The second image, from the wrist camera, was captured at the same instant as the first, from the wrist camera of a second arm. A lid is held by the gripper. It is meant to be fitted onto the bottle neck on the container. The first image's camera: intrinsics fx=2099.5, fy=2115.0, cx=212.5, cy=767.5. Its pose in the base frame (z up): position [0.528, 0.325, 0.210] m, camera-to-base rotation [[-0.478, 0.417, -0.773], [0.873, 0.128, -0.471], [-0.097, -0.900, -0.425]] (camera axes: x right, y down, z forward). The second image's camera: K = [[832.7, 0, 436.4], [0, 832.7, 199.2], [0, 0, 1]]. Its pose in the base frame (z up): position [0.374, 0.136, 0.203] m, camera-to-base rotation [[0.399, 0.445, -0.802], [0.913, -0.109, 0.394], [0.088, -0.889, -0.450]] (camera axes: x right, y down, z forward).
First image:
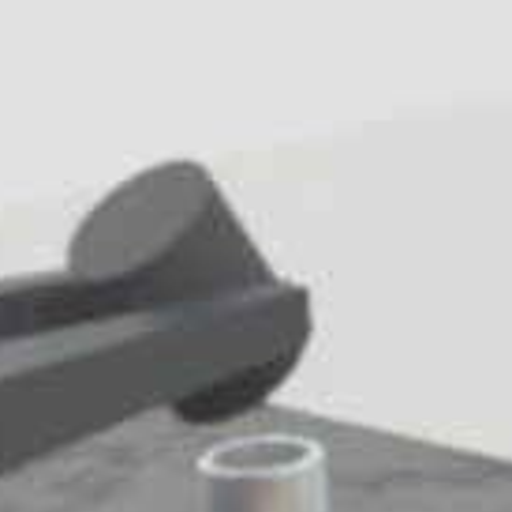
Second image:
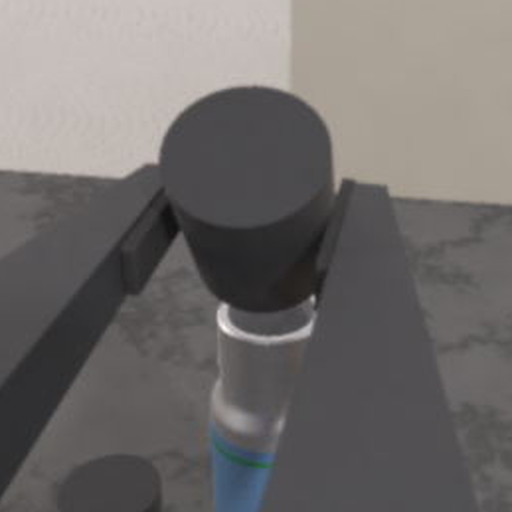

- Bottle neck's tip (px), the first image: (260, 455)
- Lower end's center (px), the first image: (239, 366)
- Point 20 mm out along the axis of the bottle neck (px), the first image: (249, 330)
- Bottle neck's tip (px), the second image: (271, 310)
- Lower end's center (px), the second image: (267, 248)
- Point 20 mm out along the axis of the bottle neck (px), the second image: (271, 217)
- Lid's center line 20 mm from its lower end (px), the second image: (254, 190)
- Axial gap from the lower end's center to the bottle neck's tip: 14.8 mm
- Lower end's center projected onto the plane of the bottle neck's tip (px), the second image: (268, 317)
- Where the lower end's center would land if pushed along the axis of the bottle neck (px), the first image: (248, 458)
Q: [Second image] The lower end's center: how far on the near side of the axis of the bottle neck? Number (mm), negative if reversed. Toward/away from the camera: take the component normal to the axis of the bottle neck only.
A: 2.2
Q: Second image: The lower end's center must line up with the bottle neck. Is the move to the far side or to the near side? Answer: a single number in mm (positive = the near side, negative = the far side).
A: -2.2
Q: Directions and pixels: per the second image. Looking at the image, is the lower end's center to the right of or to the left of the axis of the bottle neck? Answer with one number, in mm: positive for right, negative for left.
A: -0.7
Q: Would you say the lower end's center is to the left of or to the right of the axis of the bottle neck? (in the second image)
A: Left
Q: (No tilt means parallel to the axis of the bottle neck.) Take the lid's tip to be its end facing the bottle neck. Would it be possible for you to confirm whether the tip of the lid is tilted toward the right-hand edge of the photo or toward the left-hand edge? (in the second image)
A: It is tilted toward the right-hand edge.
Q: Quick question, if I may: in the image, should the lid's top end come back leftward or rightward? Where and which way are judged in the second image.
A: It should come back 6° rightward.
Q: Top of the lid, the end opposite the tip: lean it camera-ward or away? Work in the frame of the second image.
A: Away
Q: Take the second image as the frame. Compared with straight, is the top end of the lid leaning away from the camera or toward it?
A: Toward
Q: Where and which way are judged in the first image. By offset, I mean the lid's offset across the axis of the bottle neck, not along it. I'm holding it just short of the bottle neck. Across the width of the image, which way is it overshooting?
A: To the left.
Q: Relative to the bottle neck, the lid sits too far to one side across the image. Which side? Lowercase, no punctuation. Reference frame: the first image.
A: left
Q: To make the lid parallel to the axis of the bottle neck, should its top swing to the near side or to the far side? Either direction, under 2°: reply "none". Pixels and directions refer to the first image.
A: Far side
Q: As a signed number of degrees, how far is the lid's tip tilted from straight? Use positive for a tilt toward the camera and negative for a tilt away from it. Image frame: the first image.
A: -21°
